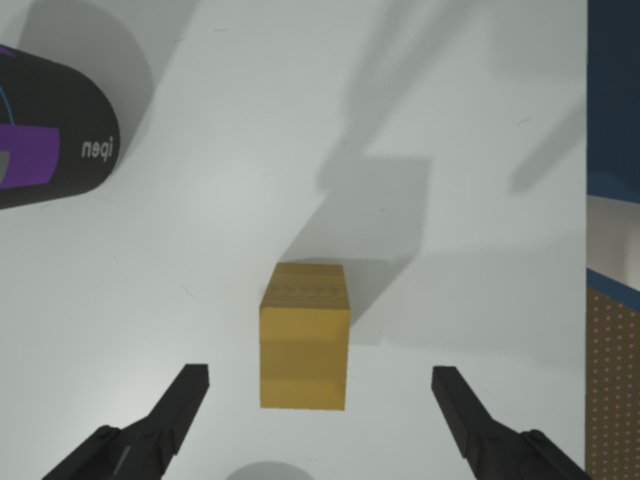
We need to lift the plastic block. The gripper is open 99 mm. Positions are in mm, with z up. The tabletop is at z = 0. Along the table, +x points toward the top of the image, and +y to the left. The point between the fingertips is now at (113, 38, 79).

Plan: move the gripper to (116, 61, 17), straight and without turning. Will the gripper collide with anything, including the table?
No

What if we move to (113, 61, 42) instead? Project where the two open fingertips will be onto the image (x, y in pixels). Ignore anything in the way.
(187, 333) and (369, 335)

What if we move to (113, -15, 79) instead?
(328, 375) and (551, 377)
